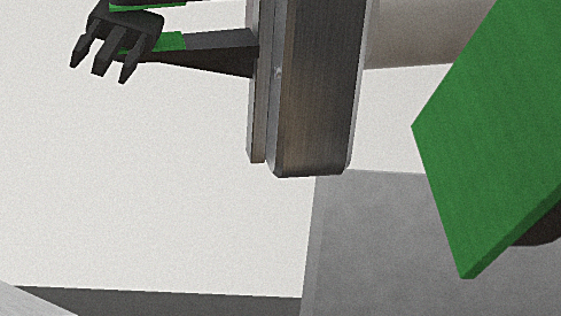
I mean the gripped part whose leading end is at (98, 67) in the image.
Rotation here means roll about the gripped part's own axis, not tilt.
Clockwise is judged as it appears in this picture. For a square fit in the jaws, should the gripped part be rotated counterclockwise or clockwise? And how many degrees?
18° counterclockwise
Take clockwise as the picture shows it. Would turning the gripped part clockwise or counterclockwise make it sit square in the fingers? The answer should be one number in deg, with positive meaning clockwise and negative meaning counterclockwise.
-18
